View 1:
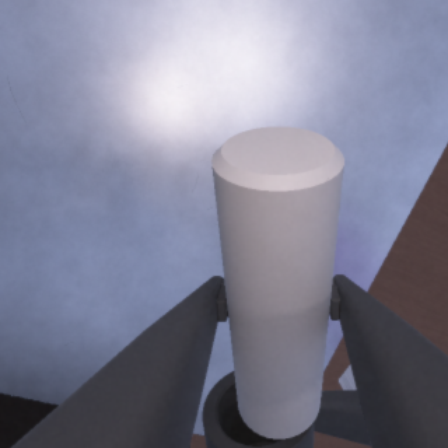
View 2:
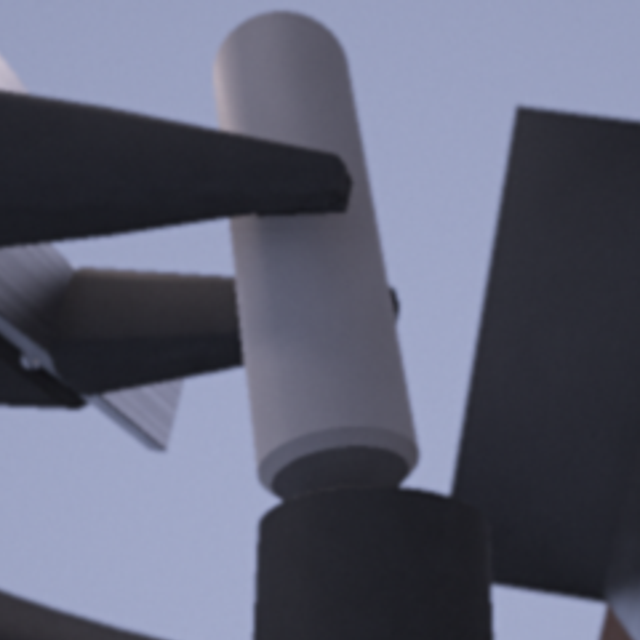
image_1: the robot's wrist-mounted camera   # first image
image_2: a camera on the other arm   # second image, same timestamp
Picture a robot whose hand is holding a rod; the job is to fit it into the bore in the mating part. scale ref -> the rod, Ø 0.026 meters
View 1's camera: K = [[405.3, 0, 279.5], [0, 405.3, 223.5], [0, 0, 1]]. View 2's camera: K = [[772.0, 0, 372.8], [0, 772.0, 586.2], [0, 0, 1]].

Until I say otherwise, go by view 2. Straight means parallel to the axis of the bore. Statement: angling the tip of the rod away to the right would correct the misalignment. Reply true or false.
false

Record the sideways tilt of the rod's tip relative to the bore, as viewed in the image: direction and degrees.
Right, 8°

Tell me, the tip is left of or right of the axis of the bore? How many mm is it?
left, 5 mm

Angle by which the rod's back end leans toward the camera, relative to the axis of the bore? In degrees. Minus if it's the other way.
-2

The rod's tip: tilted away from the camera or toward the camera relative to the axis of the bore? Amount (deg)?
toward, 2 degrees

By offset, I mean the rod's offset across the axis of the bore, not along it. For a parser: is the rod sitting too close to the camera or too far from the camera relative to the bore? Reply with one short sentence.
It is too close to the camera.

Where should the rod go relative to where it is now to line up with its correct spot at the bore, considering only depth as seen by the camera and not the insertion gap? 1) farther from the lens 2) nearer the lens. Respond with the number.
1
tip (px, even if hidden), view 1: [279, 401]
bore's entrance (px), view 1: [258, 406]
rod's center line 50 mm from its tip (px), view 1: [278, 286]
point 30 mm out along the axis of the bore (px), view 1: [254, 336]
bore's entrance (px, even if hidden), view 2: [373, 530]
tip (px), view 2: [340, 480]
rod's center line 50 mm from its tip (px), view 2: [303, 226]
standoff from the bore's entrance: 6 mm
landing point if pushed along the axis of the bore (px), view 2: [340, 517]
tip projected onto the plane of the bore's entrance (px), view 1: [279, 414]

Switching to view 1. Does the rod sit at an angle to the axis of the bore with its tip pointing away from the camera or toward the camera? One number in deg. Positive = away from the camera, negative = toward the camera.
8

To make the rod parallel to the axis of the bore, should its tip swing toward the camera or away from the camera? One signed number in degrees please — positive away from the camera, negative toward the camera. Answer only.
-8
